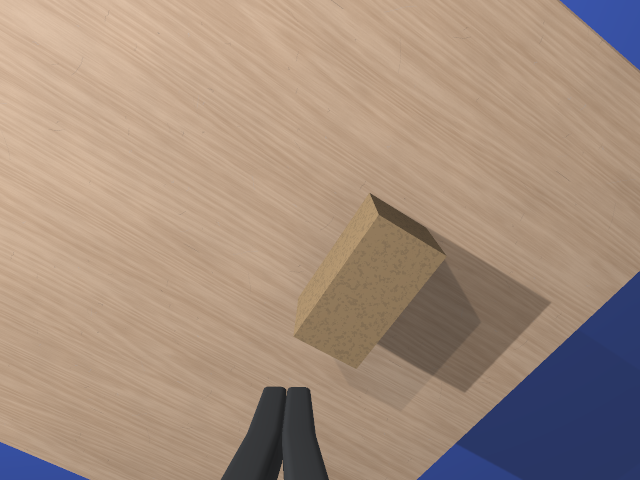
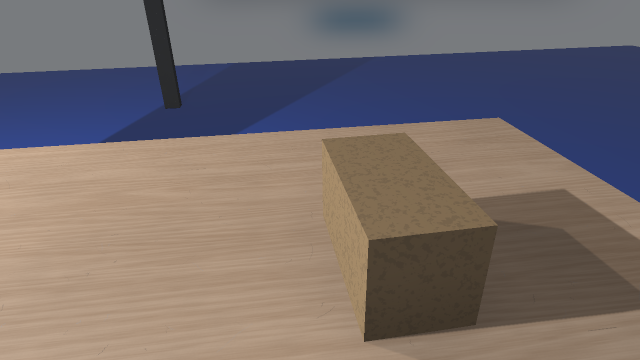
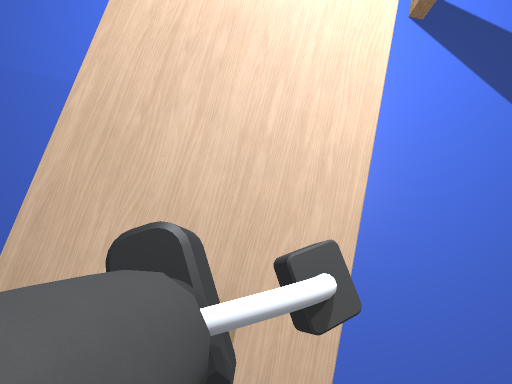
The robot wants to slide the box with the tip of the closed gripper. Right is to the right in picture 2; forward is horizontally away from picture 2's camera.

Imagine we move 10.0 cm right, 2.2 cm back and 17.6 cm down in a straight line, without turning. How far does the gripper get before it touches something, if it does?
About 15.1 cm
